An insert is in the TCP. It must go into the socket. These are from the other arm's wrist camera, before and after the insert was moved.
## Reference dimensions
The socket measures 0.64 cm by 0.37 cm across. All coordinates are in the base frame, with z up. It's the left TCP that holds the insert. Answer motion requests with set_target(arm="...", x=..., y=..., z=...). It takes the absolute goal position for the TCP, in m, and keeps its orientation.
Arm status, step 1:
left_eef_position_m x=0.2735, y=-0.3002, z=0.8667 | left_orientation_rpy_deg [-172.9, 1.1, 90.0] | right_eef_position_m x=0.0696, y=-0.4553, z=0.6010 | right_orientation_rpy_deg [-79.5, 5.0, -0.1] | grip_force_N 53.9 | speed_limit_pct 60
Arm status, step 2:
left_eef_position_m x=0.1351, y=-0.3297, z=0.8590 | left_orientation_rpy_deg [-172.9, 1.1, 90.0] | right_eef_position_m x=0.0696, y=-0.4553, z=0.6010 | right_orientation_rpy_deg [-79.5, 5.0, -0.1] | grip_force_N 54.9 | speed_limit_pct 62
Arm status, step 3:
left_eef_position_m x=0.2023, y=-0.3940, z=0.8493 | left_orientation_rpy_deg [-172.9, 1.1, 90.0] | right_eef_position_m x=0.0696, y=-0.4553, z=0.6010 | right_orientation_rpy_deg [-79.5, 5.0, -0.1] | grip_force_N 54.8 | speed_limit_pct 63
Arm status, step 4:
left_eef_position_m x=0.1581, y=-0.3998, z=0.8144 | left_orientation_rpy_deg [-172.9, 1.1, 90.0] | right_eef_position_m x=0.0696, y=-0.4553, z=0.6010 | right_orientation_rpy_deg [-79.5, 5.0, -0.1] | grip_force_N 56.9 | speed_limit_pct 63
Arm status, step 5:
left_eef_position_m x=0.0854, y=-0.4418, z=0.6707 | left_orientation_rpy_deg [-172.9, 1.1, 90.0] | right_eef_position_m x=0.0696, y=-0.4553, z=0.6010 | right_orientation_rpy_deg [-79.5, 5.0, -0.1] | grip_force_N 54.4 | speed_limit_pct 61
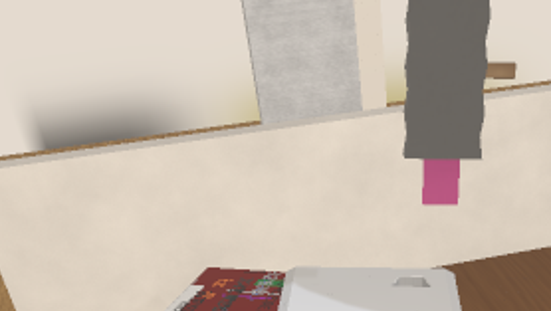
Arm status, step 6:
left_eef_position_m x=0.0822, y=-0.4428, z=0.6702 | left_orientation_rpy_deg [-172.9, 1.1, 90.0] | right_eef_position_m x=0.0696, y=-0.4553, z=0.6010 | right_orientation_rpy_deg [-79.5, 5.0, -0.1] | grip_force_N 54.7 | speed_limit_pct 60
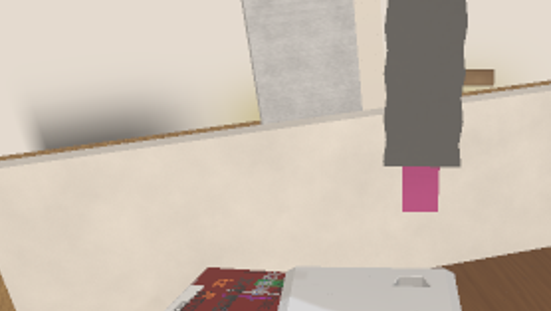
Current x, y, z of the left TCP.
x=0.0822, y=-0.4428, z=0.6702
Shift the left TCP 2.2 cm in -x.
set_target(arm="left", x=0.0602, y=-0.4428, z=0.6702)
